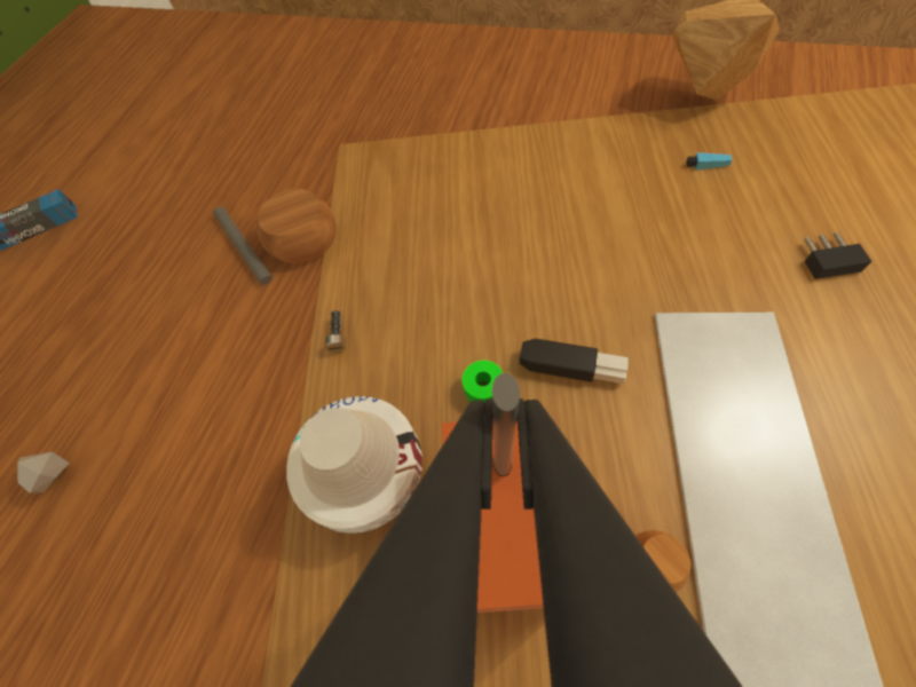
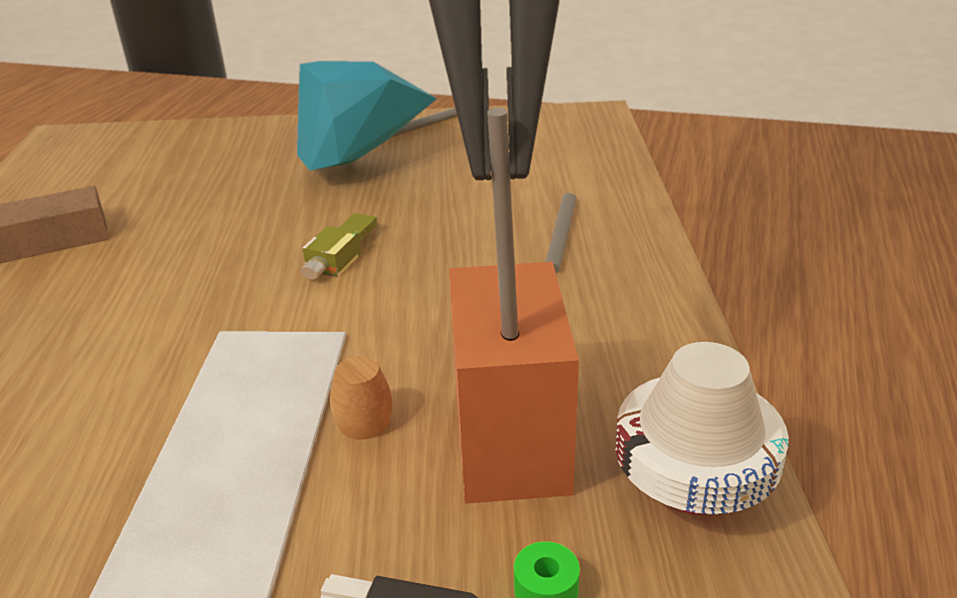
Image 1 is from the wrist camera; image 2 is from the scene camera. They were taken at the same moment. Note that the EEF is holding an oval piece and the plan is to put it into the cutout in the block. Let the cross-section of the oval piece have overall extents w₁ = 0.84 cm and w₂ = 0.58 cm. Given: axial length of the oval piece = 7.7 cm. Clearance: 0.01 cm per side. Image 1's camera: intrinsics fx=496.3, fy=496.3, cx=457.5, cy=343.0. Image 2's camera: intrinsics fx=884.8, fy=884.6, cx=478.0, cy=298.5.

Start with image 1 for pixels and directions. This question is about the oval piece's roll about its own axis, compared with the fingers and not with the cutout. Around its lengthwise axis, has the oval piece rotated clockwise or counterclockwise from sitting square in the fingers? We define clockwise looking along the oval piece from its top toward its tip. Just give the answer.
counterclockwise
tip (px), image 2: (509, 332)
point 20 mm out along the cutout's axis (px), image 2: (509, 284)
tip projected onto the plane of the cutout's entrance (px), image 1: (502, 464)
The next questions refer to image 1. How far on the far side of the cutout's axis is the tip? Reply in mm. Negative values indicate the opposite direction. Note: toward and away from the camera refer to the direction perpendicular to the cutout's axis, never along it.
0.0
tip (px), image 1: (502, 463)
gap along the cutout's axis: 0.5 mm
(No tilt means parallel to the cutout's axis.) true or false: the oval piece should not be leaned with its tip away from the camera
true
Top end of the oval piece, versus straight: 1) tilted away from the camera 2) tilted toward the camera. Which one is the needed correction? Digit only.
1
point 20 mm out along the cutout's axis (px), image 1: (500, 446)
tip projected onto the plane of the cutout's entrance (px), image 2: (510, 333)
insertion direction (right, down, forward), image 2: [0.03, 0.83, 0.56]
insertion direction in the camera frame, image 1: [0.11, 0.49, 0.87]
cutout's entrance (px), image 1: (502, 464)
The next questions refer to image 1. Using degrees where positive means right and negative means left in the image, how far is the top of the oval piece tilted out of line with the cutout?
1.7°
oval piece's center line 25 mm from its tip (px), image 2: (506, 267)
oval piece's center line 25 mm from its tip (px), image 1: (503, 447)
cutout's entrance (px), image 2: (510, 333)
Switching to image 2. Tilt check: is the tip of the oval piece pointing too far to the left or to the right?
right
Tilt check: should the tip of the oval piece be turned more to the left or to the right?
left
